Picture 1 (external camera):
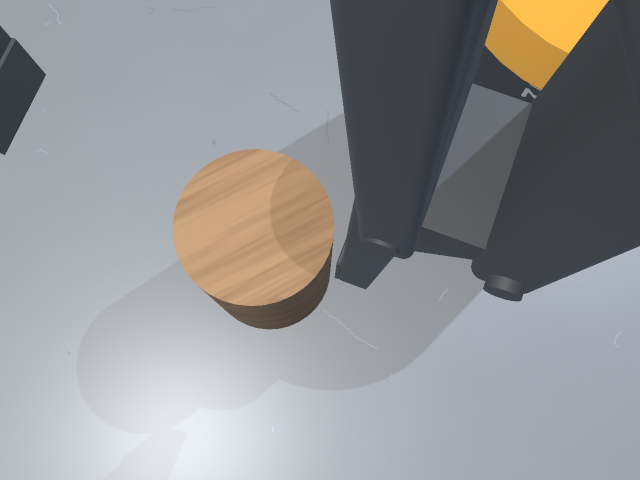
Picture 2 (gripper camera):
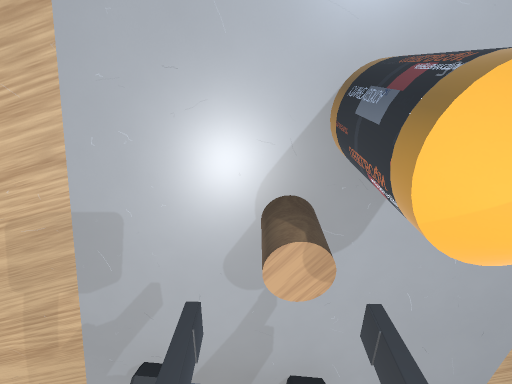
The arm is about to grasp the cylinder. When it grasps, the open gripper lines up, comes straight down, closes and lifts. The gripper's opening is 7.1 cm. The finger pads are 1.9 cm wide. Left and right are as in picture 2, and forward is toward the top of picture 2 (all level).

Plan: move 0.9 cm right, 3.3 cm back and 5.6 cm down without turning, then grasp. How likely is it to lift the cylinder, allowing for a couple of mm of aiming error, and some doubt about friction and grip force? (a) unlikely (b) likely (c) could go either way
a
